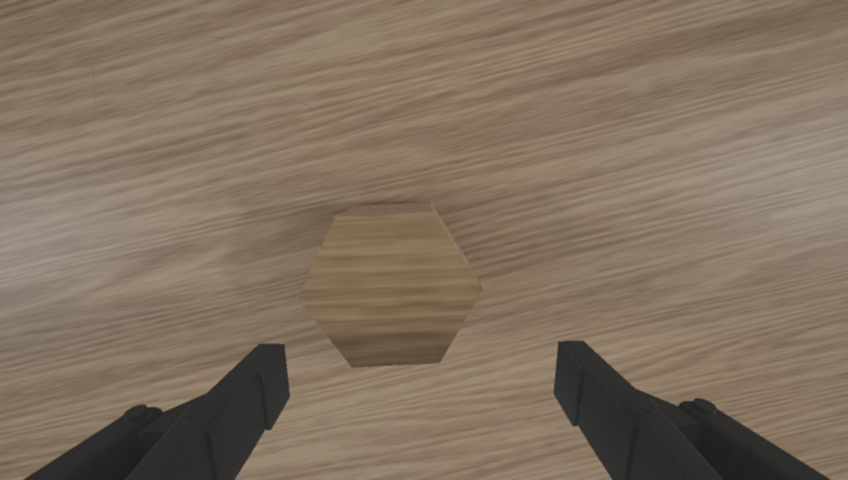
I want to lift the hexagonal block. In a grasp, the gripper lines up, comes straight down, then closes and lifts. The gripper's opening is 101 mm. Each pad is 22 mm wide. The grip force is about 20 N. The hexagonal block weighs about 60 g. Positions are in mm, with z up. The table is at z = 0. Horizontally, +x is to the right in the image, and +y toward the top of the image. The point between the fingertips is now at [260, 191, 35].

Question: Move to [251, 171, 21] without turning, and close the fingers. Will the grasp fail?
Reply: Yes.

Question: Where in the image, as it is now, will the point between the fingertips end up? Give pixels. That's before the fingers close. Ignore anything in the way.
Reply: [401, 390]

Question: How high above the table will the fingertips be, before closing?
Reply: 21 mm
